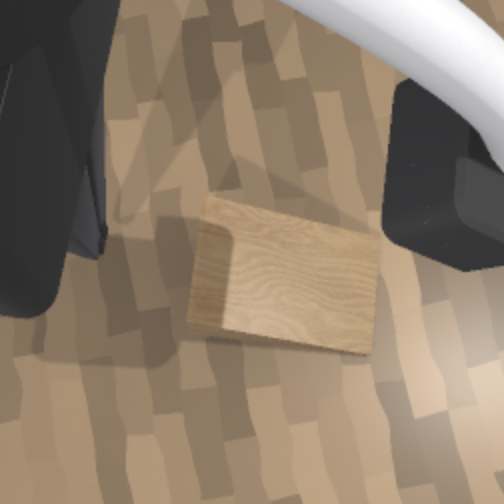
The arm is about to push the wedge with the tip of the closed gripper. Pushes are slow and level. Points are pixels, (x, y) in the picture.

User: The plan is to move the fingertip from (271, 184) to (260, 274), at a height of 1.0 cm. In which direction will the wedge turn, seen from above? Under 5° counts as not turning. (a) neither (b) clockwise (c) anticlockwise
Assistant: a
